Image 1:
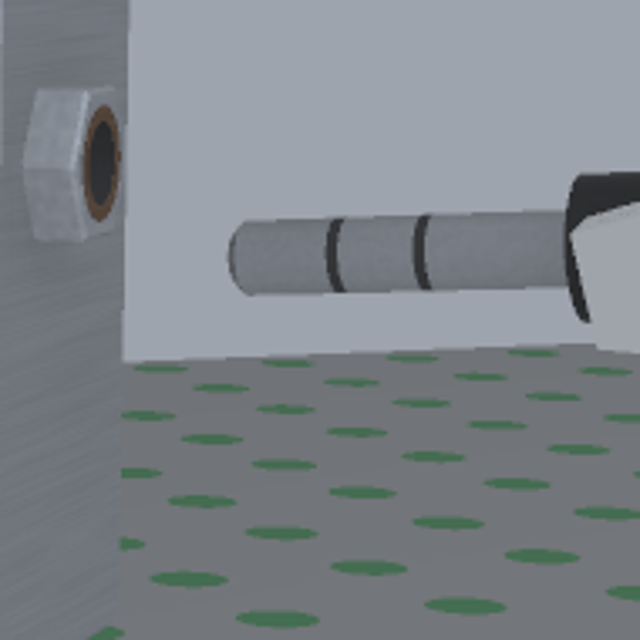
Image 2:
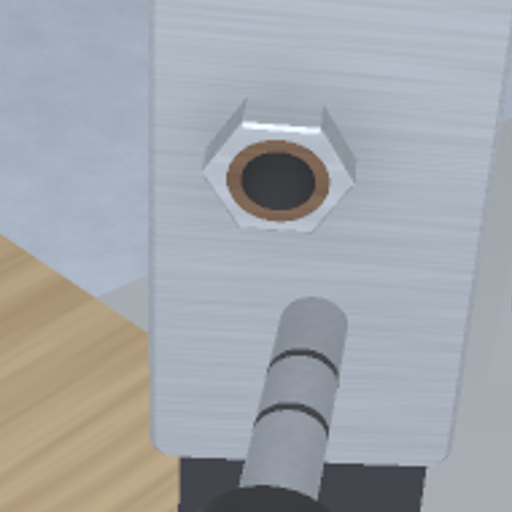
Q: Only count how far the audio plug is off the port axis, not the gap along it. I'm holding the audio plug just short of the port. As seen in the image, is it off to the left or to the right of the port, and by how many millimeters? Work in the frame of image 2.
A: To the right, 5 mm
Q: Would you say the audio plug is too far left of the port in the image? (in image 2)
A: No
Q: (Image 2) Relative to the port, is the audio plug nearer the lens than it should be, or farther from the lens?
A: Farther
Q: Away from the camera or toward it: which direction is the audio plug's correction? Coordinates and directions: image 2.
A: Toward the camera.
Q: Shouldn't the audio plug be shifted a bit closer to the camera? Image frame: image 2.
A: Yes
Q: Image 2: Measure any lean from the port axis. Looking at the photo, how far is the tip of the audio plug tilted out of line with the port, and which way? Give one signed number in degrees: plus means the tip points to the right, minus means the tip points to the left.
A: 4.1°
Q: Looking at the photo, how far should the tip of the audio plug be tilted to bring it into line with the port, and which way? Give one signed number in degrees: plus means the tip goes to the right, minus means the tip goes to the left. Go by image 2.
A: -4.1°
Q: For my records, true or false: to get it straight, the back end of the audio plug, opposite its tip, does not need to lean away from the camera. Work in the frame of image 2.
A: False
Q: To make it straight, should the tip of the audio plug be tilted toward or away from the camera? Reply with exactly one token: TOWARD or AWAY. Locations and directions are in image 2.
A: TOWARD
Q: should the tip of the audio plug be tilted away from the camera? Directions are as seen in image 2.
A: no
